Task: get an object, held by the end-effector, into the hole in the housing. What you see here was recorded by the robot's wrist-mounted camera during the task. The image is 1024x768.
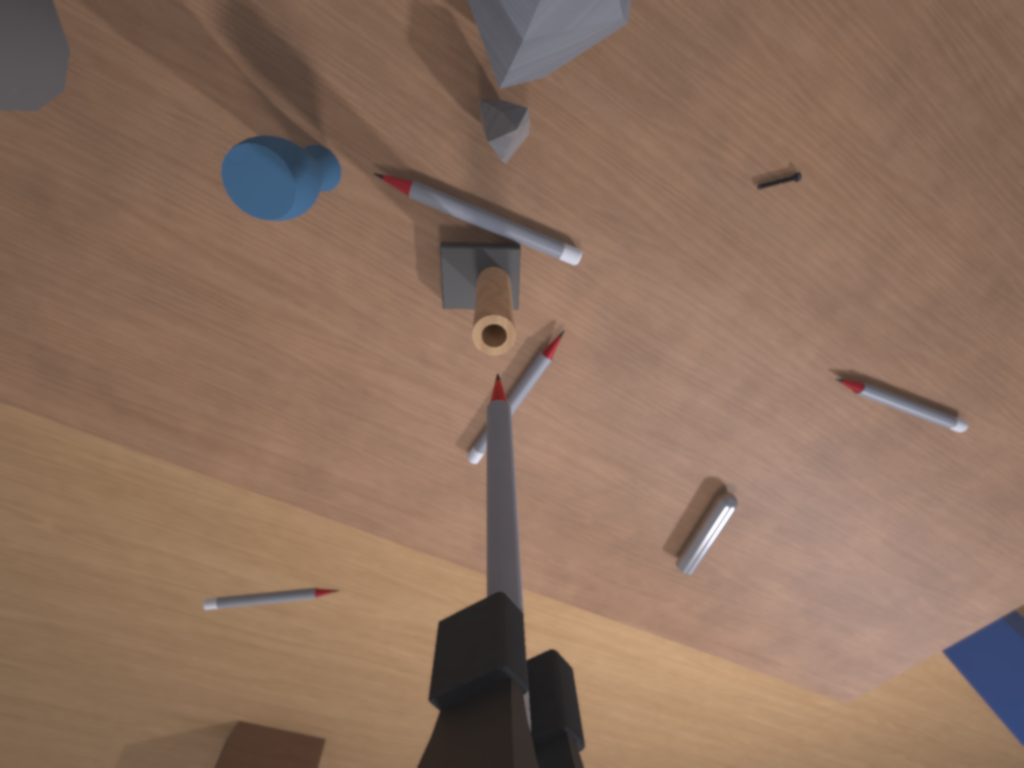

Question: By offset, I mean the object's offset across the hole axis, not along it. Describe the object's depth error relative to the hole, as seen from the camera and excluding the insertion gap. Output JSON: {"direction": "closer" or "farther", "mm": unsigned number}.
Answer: {"direction": "farther", "mm": 9.4}
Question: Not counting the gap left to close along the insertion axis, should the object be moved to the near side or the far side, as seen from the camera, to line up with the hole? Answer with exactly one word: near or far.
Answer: near
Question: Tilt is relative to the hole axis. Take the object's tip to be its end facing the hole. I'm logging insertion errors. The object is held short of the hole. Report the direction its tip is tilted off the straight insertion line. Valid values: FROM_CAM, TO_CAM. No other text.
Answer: TO_CAM
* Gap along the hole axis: 17.9 mm
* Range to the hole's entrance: 19.7 cm
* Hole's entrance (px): x=494, y=335
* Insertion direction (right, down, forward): [-0.04, -0.50, 0.87]
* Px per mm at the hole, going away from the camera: 2.1
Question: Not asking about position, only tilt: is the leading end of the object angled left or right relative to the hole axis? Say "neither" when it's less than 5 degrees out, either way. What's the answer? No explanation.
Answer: neither
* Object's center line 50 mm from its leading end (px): x=500, y=471
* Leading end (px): x=497, y=374
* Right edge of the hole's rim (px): x=507, y=335
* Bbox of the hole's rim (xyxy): [481, 323, 506, 347]
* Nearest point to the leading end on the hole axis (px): x=494, y=353
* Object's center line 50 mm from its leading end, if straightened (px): x=499, y=450
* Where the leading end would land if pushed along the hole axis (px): x=497, y=355
